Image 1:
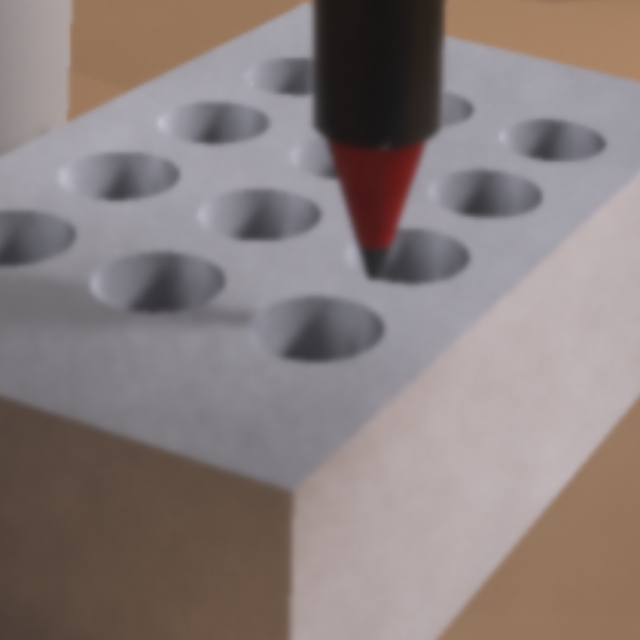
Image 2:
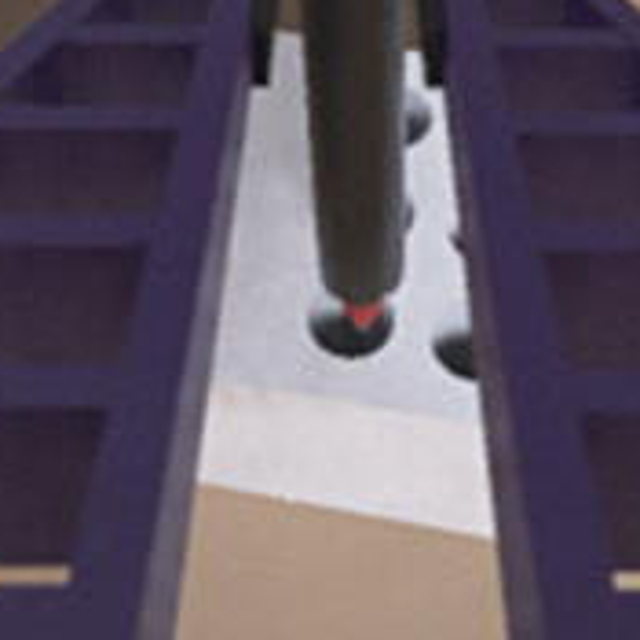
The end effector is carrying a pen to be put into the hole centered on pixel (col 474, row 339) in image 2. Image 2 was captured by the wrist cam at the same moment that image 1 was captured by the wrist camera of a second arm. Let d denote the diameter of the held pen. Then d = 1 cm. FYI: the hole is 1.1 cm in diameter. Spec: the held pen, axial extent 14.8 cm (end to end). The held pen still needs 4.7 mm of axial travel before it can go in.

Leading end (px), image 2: [363, 329]
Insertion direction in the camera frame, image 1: [-0.10, 0.92, 0.39]
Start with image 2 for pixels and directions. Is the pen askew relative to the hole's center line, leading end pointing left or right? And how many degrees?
Right, 1°
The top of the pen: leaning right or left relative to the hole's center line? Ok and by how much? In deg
Left, 1°
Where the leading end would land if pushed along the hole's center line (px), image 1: [371, 328]
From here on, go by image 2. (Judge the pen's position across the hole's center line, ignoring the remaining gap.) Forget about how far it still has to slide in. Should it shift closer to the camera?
No
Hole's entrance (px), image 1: [408, 255]
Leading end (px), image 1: [373, 277]
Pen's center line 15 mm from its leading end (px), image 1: [377, 108]
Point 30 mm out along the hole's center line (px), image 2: [490, 198]
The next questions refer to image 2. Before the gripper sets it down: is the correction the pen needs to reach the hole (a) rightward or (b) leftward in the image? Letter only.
a
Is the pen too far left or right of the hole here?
left
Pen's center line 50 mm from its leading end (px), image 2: [354, 61]
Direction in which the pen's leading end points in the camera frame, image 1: [-0.09, 0.91, 0.41]
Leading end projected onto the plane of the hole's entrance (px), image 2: [363, 349]
